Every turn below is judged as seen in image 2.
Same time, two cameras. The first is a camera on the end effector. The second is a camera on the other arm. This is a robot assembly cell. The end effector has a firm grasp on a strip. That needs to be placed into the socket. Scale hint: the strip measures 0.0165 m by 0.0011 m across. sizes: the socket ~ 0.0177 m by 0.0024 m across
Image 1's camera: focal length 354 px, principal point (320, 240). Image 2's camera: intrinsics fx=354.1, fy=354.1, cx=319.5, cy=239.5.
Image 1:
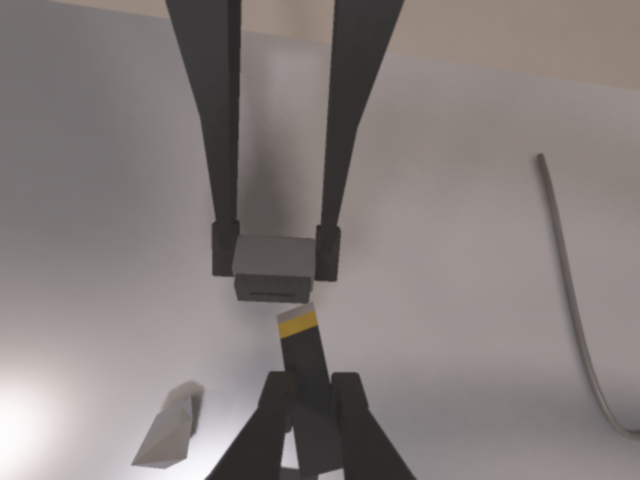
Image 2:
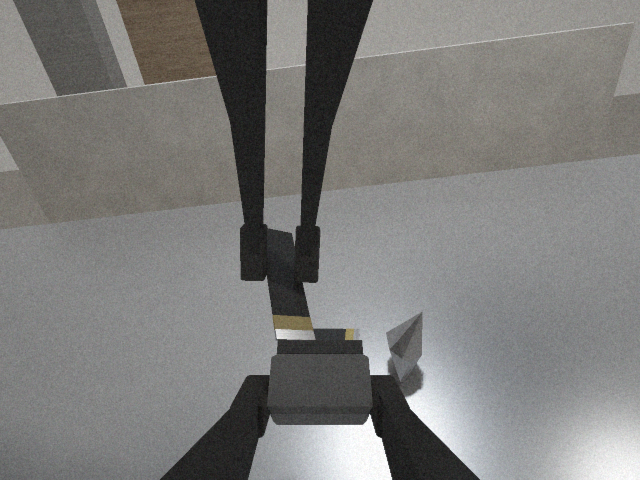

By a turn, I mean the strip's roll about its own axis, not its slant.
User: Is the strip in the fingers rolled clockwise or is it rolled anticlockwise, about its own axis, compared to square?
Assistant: clockwise
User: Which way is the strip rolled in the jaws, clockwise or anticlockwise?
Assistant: clockwise
